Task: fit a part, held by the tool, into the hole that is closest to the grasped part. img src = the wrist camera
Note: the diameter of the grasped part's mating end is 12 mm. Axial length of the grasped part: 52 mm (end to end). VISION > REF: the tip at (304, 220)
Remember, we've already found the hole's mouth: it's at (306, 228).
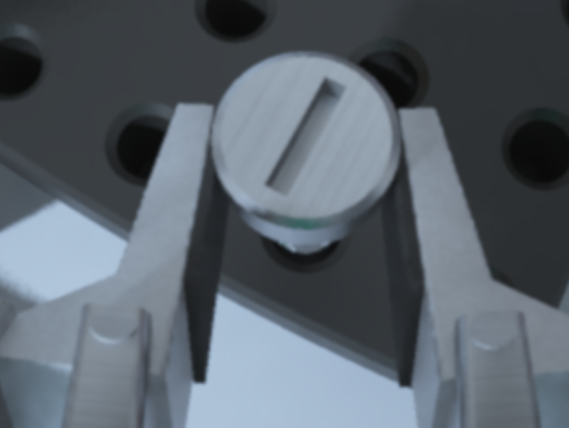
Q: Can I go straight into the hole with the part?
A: Yes. It's lined up and straight, so push it straight in.
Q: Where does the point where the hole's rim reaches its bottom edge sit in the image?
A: (305, 263)
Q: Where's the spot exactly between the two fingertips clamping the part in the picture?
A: (305, 160)
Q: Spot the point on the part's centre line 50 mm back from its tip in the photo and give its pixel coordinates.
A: (306, 139)
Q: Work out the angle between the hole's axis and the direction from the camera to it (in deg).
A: 11.2°
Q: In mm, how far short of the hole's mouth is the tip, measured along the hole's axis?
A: Can't tell exactly when looking along the axis: about 0 to 10 mm. A side view would help.
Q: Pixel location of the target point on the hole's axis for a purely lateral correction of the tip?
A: (306, 219)
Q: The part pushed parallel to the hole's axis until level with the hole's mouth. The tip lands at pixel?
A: (304, 229)
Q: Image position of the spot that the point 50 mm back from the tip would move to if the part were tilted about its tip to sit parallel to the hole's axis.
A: (306, 137)
